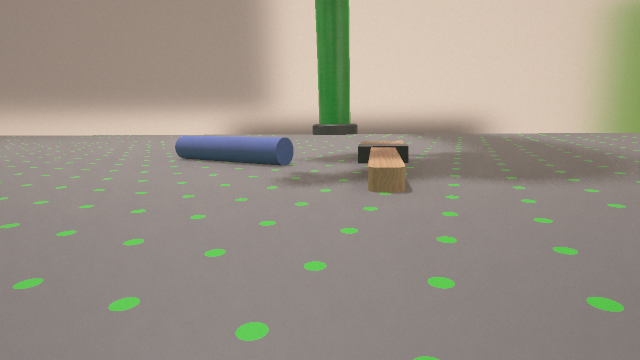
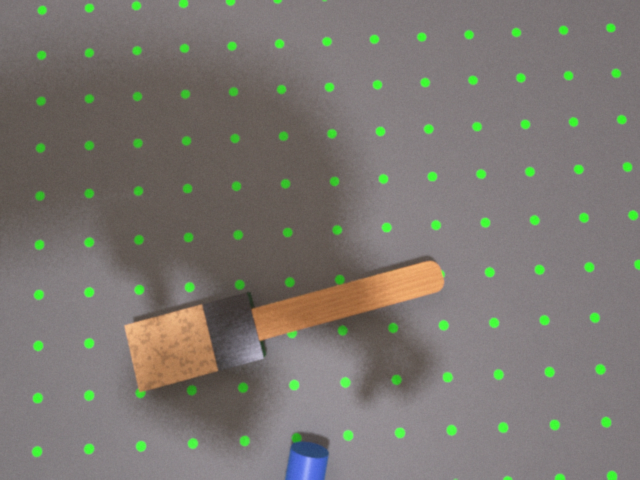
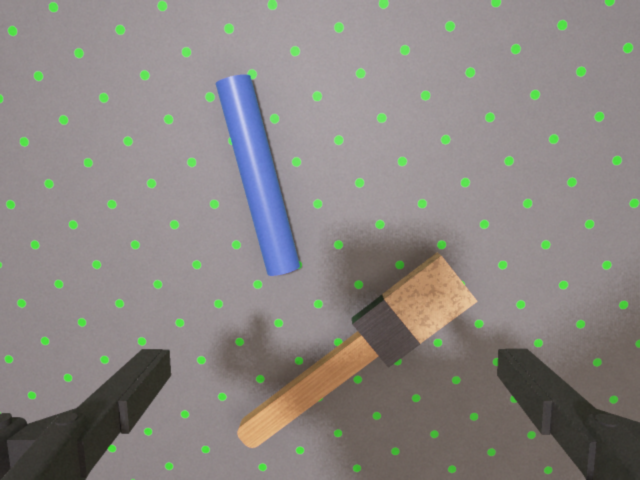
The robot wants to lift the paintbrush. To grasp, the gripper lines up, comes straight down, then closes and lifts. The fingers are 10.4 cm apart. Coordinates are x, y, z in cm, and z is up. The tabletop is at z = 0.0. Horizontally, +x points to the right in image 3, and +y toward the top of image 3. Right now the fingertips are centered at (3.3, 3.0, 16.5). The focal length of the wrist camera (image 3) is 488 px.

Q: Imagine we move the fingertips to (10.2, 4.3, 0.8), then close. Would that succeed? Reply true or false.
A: false

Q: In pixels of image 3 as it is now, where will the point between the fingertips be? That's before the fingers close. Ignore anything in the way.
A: (442, 240)
